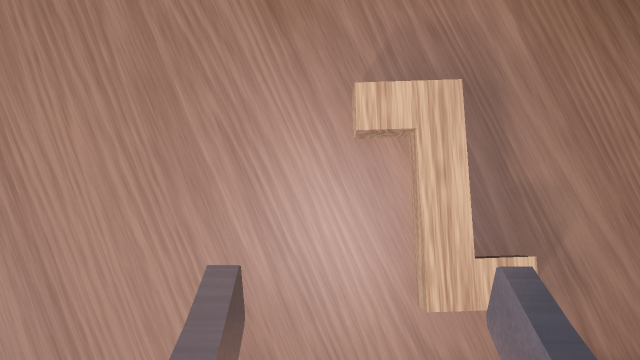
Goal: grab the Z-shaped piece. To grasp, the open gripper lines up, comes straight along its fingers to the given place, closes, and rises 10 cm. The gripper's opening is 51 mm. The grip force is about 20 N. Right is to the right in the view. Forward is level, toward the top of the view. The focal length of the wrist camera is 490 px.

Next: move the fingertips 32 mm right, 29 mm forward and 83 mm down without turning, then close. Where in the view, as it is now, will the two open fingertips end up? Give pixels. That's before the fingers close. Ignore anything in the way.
(362, 190) and (495, 191)

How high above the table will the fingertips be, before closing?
8 mm

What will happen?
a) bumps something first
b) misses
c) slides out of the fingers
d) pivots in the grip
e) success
e

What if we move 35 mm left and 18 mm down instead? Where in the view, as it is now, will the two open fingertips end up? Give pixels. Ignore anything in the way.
(109, 283) and (320, 284)

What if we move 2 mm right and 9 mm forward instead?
(254, 246) and (500, 247)

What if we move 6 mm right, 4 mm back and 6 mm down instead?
(274, 308) and (508, 309)
